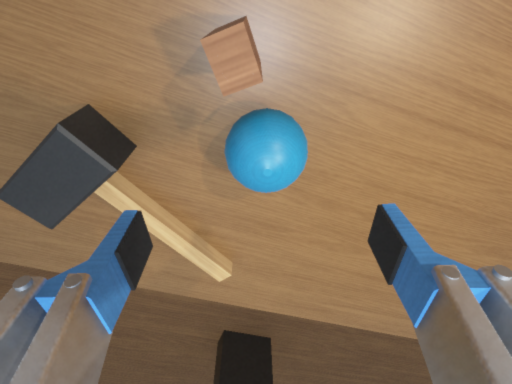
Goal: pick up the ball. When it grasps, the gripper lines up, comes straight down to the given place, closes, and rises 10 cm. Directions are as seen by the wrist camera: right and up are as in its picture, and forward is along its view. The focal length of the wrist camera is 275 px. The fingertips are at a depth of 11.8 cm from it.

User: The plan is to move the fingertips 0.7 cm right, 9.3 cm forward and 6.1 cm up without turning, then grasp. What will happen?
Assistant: It slips out of the fingers as they lift.

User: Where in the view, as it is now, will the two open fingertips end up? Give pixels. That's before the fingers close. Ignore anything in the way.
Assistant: (204, 133) and (329, 130)

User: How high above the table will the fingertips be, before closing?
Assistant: 6.2 cm

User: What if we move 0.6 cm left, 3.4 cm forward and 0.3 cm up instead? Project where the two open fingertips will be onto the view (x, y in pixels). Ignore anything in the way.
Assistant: (161, 214) and (335, 210)

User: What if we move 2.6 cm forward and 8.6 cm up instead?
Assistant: (167, 58) and (350, 53)

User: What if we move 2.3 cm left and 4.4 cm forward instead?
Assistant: (137, 218) and (300, 214)

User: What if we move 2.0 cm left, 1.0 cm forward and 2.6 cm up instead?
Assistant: (113, 171) and (319, 165)

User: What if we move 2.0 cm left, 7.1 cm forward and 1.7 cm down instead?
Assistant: (158, 239) and (298, 235)

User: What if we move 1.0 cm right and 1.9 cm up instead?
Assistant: (172, 184) and (396, 179)

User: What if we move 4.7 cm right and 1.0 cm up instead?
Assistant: (257, 204) and (482, 199)
